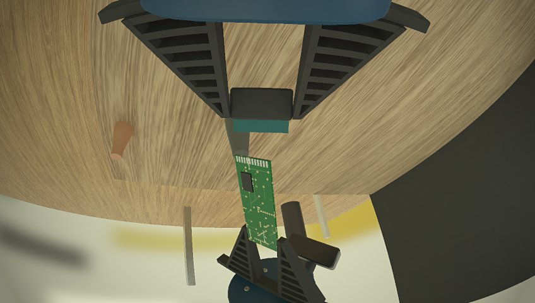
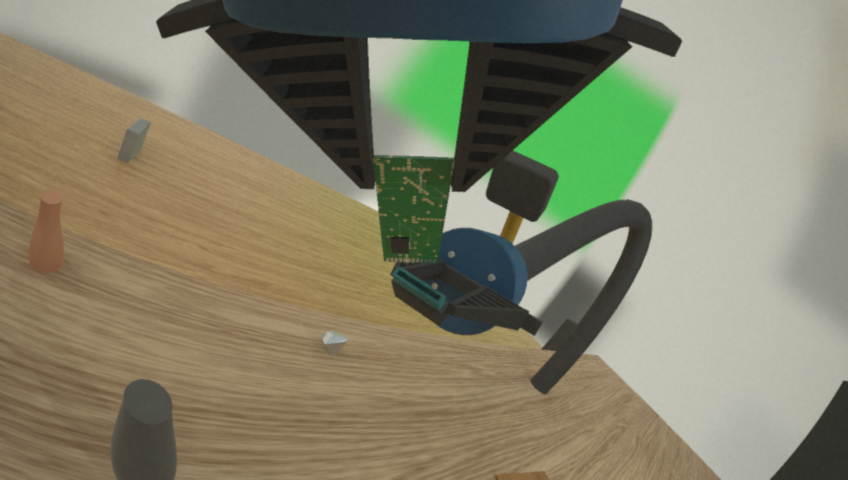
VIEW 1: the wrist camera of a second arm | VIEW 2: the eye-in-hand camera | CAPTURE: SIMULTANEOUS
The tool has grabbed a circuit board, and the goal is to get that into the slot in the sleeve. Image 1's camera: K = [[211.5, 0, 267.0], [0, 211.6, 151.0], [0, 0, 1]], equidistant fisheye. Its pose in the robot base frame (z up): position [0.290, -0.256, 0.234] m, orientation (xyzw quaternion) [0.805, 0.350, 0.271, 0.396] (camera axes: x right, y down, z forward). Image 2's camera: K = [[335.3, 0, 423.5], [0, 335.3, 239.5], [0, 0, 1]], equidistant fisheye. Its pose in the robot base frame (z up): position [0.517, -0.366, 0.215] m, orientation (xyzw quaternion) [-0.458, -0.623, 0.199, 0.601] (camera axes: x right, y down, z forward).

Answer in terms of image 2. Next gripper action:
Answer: Swing the circuit board's tail end 5° left and 5° to the far side, pivoting on its tip. Turn it 37° clockwise, as seen from its tail end. Shift the circuit board 2.0 mm right and 5.1 mm to the near side. Then push it straight in.

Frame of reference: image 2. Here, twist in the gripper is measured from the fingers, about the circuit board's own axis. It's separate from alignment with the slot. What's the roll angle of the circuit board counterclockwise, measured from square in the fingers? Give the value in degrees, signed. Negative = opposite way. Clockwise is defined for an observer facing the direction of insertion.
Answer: 0
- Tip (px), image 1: [251, 157]
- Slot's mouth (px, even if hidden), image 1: [260, 131]
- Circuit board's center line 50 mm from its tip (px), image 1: [260, 227]
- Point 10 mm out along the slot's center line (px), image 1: [260, 148]
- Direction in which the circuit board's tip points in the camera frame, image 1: [-0.09, -0.94, -0.32]
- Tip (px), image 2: [410, 261]
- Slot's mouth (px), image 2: [418, 284]
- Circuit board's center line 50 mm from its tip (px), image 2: [412, 192]
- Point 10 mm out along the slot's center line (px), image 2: [416, 274]
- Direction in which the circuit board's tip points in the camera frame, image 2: [-0.05, 0.54, 0.84]
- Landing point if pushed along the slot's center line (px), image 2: [413, 276]
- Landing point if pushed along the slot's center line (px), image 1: [251, 131]
